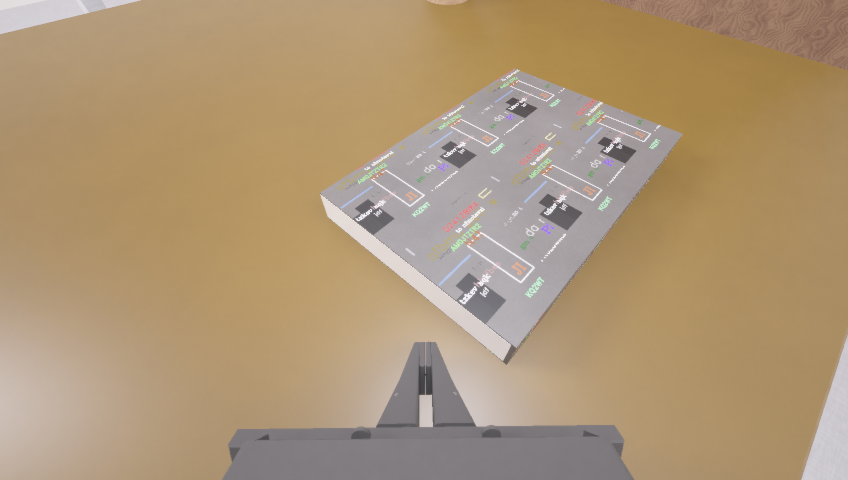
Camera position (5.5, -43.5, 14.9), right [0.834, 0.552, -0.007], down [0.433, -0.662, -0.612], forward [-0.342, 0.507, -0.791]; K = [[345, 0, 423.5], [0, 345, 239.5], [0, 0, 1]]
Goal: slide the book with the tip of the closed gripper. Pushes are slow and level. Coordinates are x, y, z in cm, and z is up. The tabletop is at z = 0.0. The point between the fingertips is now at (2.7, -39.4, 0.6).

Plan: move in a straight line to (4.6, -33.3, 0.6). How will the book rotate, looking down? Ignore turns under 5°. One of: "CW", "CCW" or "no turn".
CCW
